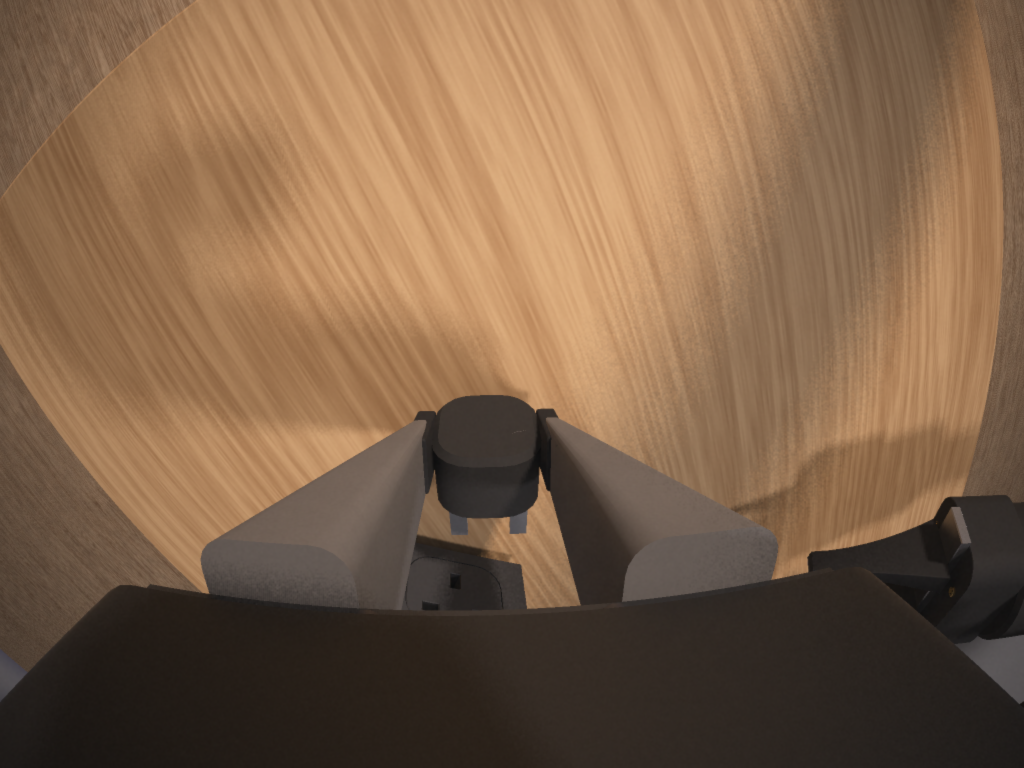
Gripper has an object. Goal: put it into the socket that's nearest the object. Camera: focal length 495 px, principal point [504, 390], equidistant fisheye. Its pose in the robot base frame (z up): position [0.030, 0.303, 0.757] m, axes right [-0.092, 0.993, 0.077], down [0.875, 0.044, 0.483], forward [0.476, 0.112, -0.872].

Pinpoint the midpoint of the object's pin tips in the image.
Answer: [488, 514]

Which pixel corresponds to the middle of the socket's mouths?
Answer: [455, 593]

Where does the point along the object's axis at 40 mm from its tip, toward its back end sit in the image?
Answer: [486, 432]

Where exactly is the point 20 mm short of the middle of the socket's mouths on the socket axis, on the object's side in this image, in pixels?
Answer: [469, 566]

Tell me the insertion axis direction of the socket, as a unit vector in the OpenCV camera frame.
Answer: [-0.36, 0.83, 0.43]

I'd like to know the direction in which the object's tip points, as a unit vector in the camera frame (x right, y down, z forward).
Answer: [0.00, 0.86, 0.51]

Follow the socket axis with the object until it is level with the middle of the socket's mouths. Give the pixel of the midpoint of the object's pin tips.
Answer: [455, 580]

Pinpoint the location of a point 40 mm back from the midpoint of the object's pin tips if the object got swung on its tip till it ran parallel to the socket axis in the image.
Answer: [526, 434]

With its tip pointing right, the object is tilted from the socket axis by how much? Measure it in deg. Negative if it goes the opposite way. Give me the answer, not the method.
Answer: +18.8

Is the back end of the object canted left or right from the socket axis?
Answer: Left

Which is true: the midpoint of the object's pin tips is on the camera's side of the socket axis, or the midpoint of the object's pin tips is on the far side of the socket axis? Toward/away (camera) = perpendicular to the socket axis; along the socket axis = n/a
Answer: Far side

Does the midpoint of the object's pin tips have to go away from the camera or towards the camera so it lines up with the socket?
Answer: Towards

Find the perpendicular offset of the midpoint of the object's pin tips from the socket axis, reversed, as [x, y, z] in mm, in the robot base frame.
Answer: [0.0, -0.1, 7.9]

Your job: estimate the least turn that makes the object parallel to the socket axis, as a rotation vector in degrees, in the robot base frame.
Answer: [-1, -2, -21]

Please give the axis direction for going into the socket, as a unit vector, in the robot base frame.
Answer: [0.96, -0.27, 0.00]

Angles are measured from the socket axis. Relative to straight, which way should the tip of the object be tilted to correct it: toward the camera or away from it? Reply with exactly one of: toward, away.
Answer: toward

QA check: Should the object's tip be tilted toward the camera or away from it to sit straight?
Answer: The tip should be tilted 9.5° toward the camera.
